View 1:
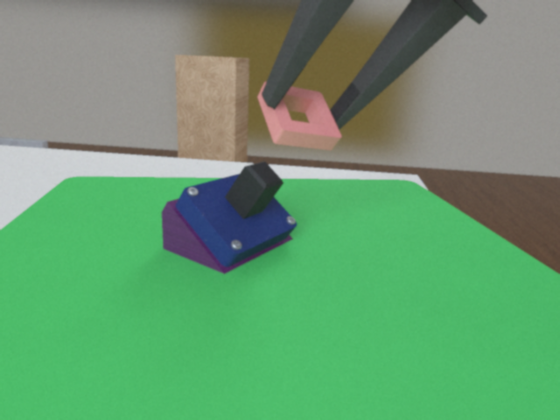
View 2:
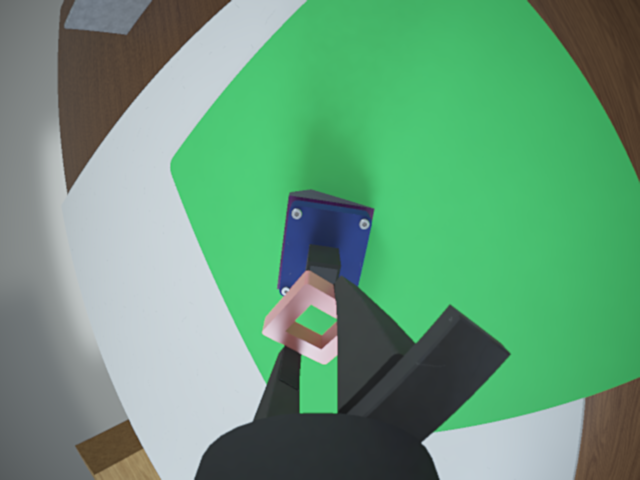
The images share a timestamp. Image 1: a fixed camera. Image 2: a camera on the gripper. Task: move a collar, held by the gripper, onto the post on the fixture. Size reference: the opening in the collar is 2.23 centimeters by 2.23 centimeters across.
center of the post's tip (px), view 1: (266, 172)
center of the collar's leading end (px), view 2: (317, 313)
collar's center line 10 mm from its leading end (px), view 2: (316, 327)

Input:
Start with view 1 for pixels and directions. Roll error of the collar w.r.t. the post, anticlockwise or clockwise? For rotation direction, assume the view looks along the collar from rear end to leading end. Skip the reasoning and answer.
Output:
clockwise

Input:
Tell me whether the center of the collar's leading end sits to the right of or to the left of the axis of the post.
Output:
left

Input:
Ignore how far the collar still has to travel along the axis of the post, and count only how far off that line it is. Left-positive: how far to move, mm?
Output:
-2.5 mm

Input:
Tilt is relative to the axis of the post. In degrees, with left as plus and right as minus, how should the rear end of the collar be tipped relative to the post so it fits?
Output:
-3°

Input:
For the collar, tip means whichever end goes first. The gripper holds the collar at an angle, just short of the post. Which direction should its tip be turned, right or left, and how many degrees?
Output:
Left, 3 degrees

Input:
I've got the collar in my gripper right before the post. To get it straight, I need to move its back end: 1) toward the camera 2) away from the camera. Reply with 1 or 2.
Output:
2

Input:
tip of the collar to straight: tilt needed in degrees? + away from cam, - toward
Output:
-9°
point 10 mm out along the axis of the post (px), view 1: (273, 161)
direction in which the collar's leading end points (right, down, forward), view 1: [-0.40, 0.59, 0.70]
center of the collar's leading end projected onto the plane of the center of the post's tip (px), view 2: (317, 279)
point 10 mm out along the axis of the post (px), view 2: (322, 287)
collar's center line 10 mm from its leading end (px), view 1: (302, 110)
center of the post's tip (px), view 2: (322, 279)
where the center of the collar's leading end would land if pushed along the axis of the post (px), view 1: (263, 169)
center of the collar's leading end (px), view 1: (294, 123)
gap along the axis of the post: 39.5 mm
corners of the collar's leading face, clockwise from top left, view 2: (307, 268), (372, 307), (325, 350), (264, 318)
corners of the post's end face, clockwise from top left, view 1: (249, 165), (265, 161), (281, 179), (266, 184)
